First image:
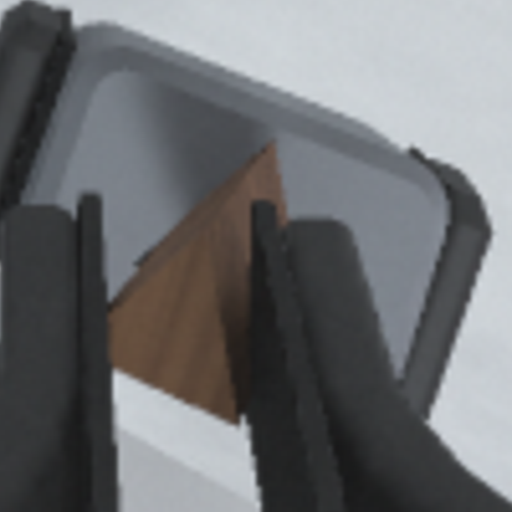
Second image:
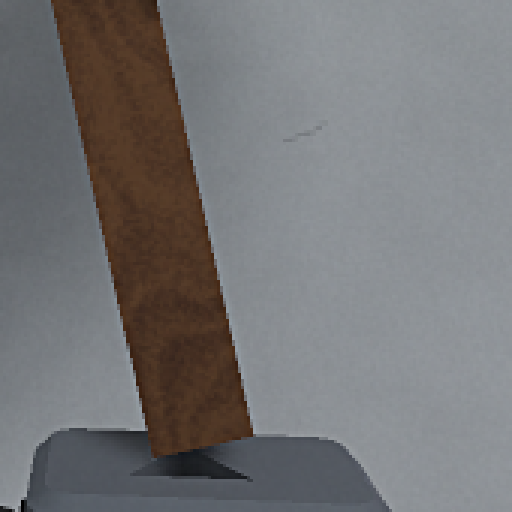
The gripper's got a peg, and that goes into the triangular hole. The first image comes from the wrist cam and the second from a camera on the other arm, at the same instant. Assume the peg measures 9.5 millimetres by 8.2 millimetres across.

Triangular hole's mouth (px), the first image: (212, 250)
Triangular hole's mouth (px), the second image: (187, 465)
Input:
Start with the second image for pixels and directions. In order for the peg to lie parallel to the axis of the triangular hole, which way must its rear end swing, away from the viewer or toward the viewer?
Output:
Away
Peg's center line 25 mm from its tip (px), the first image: (221, 254)
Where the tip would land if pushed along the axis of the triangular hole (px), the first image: (247, 205)
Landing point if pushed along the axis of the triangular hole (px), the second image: (200, 452)
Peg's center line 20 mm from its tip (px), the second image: (153, 226)
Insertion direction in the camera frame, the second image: [-0.03, 1.00, -0.06]
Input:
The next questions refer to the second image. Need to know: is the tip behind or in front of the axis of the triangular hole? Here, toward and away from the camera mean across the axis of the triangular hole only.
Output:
Behind
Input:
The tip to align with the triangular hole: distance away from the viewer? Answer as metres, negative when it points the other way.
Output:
-0.0042
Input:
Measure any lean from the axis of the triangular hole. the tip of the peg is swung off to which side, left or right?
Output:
right
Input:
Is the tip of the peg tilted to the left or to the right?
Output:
The tip is tilted to the right.
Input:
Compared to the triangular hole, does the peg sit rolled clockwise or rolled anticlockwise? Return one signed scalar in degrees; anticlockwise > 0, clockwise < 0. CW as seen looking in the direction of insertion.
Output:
0
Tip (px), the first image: (250, 208)
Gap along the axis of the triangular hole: 0.0014 m
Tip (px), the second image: (200, 437)
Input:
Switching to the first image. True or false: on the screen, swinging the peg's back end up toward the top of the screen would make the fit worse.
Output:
True
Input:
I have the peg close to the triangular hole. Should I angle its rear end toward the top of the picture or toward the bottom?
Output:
Bottom
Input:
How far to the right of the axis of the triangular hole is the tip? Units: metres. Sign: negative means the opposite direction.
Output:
0.0028
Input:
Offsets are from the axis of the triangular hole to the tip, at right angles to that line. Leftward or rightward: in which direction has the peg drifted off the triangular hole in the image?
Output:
Rightward
